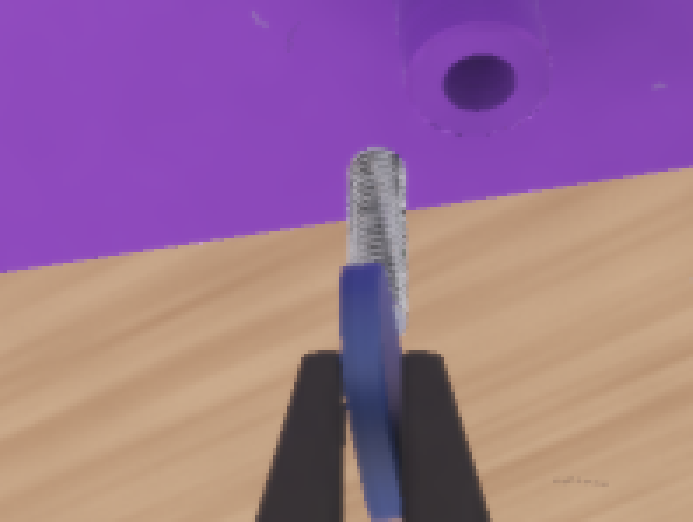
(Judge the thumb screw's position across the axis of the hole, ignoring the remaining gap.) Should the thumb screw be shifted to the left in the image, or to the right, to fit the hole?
It should be shifted to the right.
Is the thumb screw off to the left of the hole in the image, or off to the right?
It's off to the left.
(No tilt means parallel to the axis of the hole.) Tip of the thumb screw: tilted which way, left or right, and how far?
4° to the right
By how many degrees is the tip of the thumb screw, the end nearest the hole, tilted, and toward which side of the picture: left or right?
4° to the right
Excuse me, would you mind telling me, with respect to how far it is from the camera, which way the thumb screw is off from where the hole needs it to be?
Too far from the camera
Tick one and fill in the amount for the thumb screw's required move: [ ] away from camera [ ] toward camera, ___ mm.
Toward camera, 6.0 mm
